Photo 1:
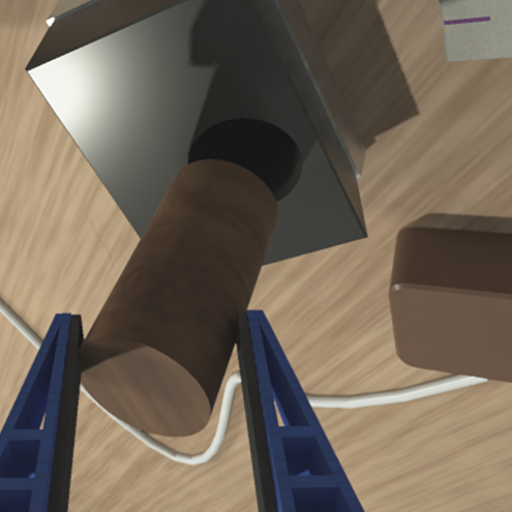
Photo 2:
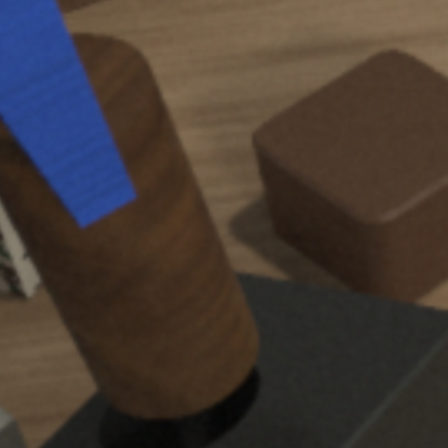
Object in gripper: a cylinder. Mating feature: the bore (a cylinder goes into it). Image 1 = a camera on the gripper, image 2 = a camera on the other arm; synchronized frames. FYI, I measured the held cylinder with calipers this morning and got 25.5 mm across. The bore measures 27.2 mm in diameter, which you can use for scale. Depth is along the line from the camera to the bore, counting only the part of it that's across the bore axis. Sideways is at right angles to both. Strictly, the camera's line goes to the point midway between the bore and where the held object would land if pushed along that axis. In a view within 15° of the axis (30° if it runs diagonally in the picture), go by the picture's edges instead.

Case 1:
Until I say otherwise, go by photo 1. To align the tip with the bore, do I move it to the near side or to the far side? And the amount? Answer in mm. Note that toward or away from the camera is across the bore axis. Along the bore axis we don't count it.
3 mm to the near side
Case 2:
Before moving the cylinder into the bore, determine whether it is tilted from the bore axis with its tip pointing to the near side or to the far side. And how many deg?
1.6° to the near side
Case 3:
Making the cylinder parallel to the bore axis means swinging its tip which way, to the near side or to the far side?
Far side
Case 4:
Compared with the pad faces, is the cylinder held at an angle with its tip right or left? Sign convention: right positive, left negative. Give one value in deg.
21.4
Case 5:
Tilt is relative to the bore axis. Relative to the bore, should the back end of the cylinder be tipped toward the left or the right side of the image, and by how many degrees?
Toward the right side, 13.9 degrees
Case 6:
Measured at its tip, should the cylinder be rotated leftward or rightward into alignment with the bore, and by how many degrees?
Leftward, 13.9°
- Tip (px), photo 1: (223, 204)
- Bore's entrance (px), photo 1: (244, 165)
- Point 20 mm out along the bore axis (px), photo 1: (243, 220)
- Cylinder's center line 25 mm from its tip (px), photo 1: (188, 281)
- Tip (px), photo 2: (176, 354)
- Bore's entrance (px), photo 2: (179, 406)
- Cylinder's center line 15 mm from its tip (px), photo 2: (145, 287)
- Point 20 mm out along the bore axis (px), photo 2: (123, 307)
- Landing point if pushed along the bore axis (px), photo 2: (206, 408)
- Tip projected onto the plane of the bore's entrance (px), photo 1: (225, 174)
